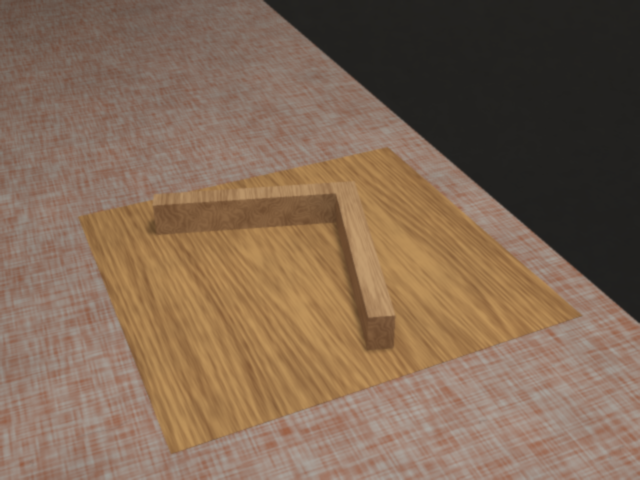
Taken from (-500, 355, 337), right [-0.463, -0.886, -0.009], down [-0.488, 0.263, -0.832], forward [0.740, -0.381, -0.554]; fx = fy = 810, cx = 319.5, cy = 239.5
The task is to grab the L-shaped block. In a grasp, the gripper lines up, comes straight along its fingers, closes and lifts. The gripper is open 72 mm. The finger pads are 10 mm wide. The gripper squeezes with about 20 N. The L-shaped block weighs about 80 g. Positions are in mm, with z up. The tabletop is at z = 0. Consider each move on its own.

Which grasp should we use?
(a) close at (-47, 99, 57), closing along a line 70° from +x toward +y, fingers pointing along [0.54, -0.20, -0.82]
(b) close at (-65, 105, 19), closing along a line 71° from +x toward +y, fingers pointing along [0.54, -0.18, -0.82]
(b)

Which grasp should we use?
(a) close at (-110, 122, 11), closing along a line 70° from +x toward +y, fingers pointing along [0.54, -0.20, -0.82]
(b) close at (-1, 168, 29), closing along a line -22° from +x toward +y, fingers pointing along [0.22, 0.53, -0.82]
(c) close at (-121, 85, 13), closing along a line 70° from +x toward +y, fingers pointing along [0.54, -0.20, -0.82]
(a)

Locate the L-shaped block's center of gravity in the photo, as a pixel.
(305, 233)

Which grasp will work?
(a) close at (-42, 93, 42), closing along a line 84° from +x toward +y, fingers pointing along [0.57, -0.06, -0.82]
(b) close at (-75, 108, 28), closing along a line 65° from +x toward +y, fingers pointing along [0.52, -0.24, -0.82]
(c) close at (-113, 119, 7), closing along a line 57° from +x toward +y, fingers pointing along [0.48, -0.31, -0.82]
(c)

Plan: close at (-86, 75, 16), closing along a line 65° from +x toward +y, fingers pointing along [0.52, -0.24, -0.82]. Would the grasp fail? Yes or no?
Yes
